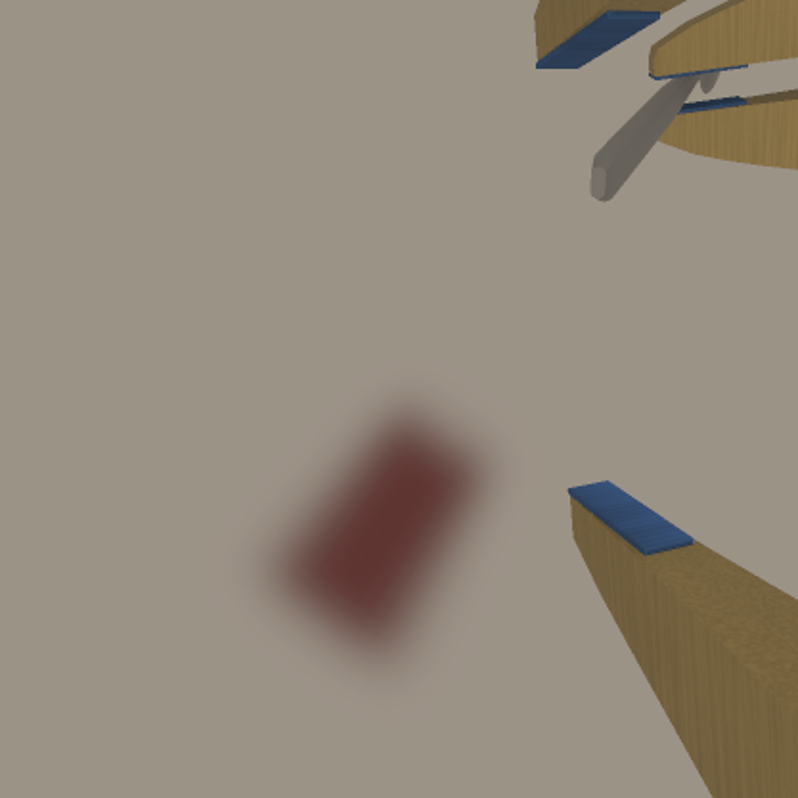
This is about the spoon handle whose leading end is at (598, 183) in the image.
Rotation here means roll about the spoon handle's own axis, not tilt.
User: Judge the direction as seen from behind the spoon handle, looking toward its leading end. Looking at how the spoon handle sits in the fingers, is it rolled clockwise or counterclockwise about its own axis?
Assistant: Counterclockwise
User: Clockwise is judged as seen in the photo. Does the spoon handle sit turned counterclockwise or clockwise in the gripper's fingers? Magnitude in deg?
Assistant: Clockwise, 8°
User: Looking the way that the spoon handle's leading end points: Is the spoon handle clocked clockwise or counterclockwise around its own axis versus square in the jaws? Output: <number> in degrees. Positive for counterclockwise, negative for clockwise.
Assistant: 8
